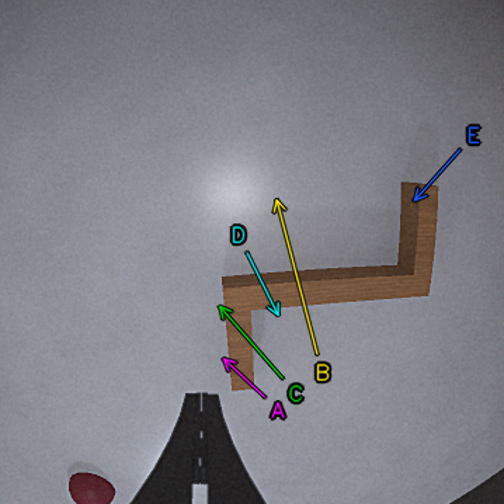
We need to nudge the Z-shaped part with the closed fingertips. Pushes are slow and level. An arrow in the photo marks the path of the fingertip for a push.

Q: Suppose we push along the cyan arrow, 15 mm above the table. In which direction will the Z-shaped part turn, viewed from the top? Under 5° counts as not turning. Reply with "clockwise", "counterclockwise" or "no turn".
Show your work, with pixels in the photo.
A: The push goes from (247, 252) to (278, 314).
In the photo, it goes mostly down.
The center of mass is at (332, 285).
The push's line passes left of the center of mass.
Pushing down, left of the center of mass, turns it counterclockwise.
Answer: counterclockwise
